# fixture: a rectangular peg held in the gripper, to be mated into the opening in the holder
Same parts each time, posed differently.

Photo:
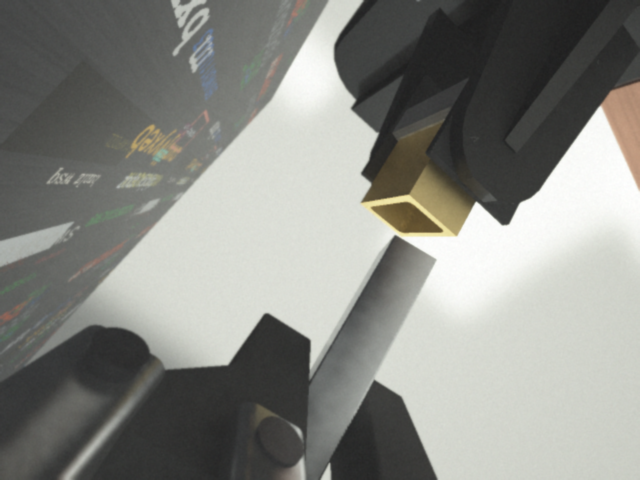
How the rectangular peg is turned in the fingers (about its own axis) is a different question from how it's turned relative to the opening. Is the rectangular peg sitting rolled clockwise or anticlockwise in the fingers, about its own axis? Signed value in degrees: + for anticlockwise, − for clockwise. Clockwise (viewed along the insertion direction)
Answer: 13

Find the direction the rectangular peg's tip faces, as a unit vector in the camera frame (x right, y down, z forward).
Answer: [0.52, -0.81, 0.27]

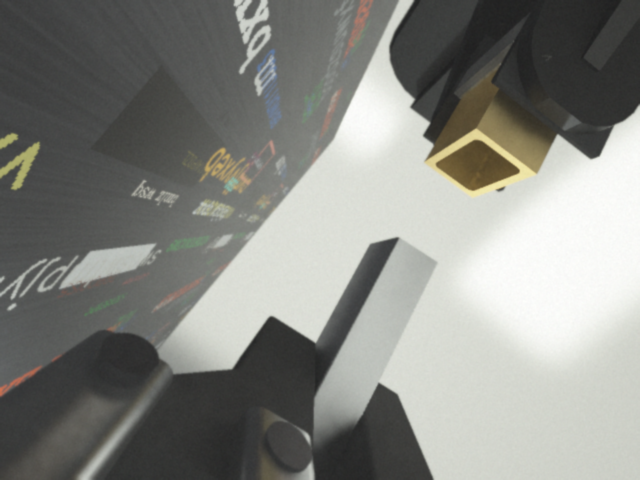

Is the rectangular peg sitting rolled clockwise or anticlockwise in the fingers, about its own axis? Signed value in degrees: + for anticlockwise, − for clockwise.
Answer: 0

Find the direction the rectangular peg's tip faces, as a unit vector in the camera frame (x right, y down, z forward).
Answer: [0.49, -0.85, 0.20]

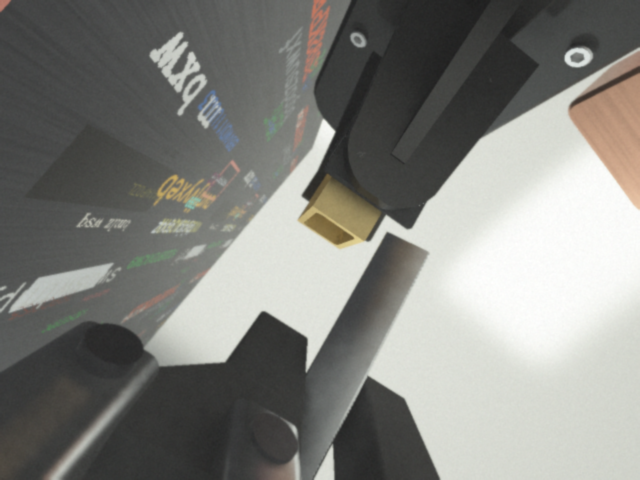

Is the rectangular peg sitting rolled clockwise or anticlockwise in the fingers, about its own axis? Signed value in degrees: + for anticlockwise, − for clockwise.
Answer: 23

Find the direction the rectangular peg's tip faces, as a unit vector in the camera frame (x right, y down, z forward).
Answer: [0.51, -0.80, 0.31]

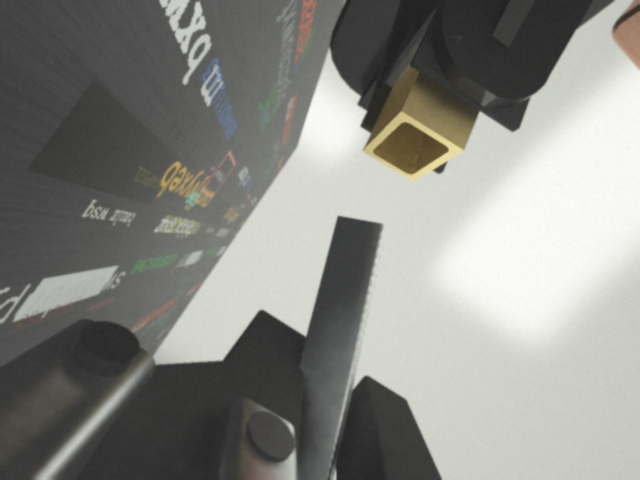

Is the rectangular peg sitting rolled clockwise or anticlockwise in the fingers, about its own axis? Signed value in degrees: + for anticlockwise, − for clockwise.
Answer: 26

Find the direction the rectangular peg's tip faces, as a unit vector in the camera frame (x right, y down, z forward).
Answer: [0.25, -0.91, 0.32]

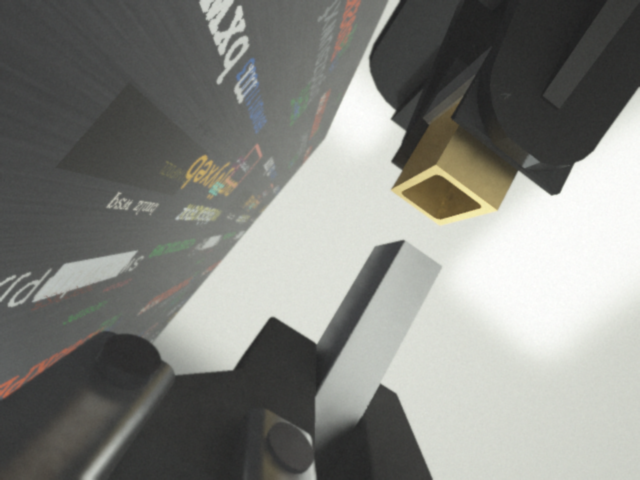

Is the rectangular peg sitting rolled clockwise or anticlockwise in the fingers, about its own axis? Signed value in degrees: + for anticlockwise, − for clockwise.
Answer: 0

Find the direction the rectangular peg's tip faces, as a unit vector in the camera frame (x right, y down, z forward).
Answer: [0.52, -0.83, 0.21]

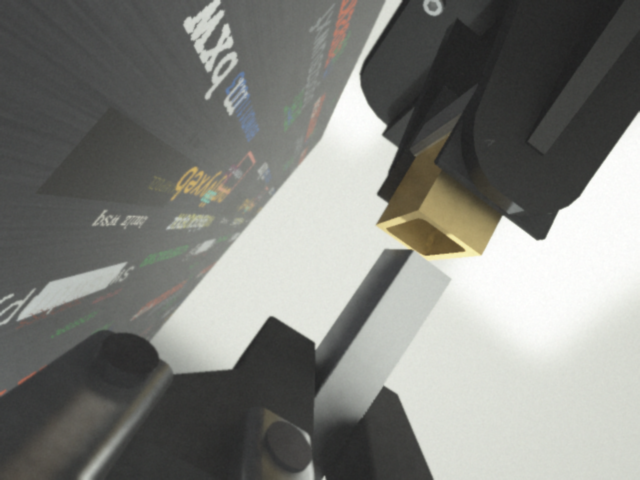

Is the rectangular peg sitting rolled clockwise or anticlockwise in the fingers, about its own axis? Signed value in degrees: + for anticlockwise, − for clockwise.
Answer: 0

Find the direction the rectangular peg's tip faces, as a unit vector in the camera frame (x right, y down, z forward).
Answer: [0.57, -0.81, 0.12]

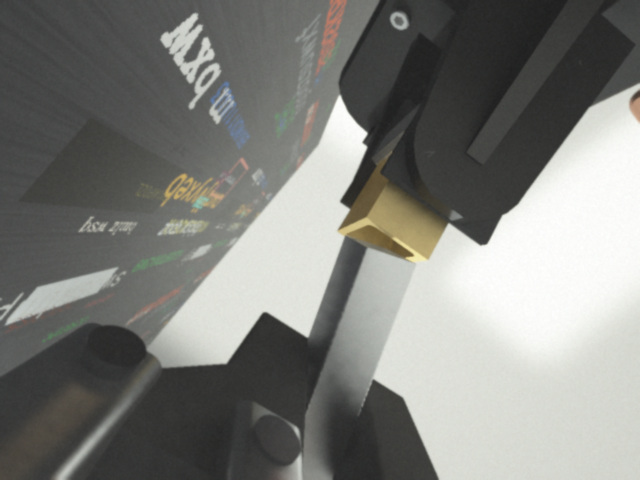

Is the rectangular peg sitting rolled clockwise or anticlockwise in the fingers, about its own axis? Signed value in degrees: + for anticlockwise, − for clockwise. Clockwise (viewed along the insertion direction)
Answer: -4

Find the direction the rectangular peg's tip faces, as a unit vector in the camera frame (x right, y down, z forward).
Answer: [0.33, -0.94, -0.08]

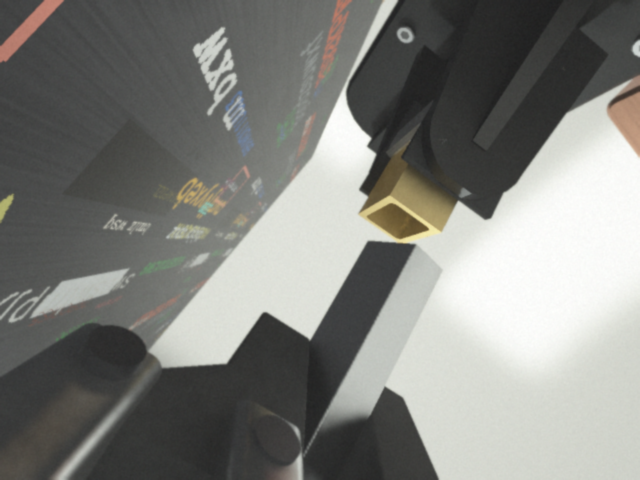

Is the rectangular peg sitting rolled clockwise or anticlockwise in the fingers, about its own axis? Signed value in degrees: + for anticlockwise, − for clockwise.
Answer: -19

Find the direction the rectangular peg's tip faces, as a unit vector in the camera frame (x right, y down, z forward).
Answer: [0.51, -0.82, 0.26]
